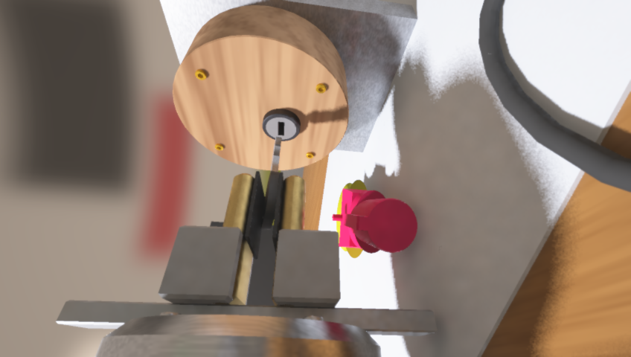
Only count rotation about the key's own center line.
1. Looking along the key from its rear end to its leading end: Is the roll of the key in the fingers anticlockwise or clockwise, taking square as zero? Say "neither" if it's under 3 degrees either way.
clockwise
